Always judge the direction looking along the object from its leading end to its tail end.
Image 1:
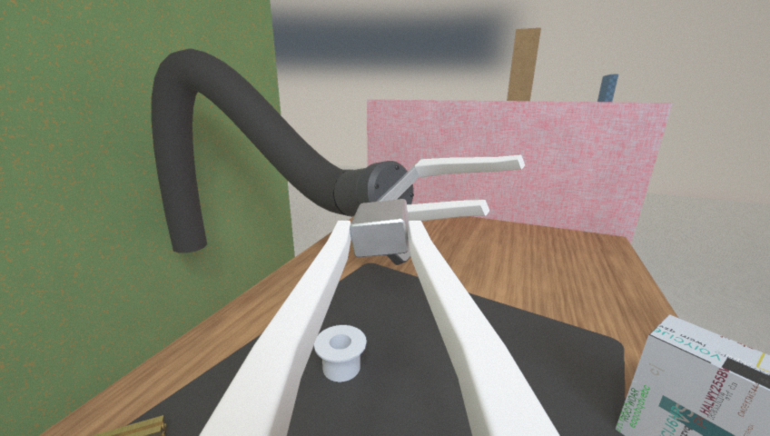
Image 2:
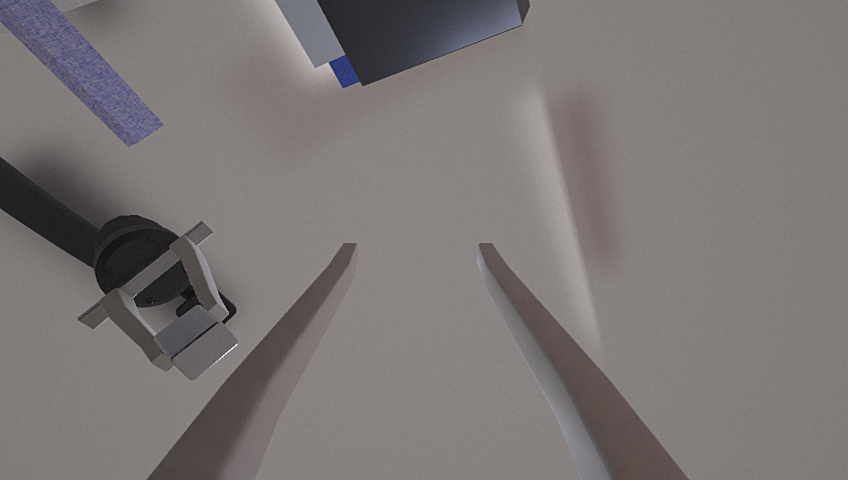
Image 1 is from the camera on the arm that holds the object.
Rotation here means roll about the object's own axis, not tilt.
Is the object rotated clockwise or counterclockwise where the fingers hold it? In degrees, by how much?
clockwise, 8°

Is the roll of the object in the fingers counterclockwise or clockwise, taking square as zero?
clockwise

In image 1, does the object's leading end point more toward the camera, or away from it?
away
